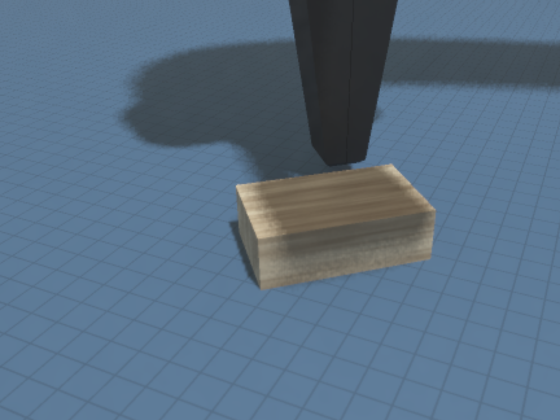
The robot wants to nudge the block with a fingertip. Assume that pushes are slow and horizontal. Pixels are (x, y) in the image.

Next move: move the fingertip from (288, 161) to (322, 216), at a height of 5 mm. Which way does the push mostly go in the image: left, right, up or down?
down

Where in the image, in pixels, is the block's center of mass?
(331, 221)

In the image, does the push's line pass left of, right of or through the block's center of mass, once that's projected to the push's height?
Through it

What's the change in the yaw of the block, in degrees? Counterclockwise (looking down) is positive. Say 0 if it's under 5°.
0
